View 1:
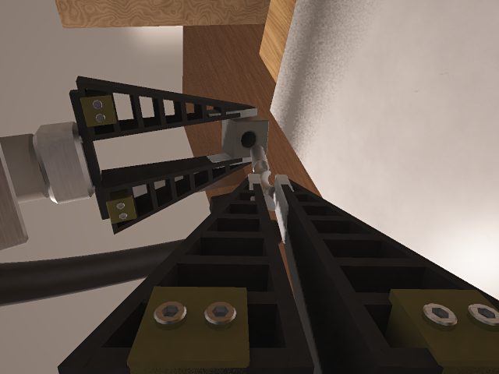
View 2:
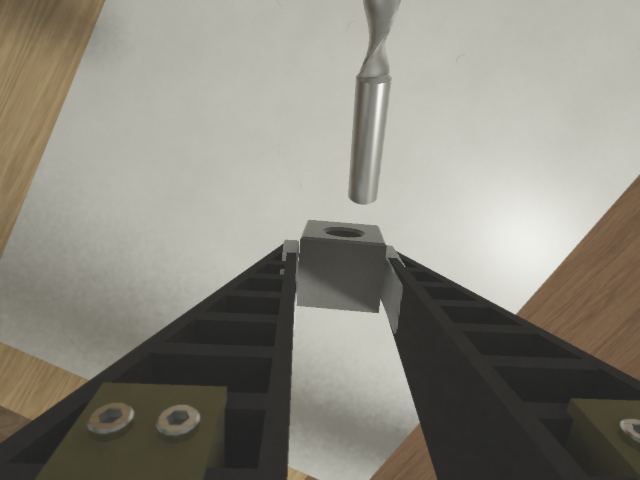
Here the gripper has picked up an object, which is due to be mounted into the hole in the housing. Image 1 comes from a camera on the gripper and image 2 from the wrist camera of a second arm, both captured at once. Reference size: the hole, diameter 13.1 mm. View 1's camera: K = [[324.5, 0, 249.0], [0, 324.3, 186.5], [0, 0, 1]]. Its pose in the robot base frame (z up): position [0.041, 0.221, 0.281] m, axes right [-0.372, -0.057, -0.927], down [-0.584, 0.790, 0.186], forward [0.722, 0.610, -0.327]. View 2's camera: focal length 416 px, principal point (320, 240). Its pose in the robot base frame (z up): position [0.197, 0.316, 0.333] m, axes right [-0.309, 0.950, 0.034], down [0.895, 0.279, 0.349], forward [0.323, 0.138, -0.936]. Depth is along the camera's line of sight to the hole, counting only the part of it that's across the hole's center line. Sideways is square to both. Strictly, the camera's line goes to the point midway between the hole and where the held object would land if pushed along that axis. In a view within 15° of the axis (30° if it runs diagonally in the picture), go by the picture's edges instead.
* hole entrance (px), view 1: (249, 140)
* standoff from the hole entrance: 12.5 mm
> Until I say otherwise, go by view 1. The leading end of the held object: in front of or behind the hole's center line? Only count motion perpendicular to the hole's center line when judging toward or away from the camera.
behind
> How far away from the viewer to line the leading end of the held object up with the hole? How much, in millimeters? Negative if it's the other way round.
-2.7
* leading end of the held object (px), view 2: (362, 198)
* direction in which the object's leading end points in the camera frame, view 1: [-0.04, -0.36, 0.93]
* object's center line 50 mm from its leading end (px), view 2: (377, 44)
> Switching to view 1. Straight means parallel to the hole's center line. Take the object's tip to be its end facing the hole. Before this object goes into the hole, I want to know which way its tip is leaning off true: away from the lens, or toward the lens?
Away from the lens
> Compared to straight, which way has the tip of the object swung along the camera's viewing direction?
Away from the camera
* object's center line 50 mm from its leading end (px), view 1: (262, 172)
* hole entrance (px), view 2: (344, 231)
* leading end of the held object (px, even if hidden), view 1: (257, 151)
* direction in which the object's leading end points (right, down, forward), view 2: [-0.01, 0.76, 0.64]
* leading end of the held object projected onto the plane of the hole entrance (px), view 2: (358, 233)
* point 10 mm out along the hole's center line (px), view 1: (255, 143)
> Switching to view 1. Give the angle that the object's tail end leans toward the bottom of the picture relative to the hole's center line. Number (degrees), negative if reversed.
11
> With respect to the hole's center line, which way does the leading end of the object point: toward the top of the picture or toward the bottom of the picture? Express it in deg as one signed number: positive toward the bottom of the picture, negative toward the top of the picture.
-11
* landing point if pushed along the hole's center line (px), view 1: (249, 146)
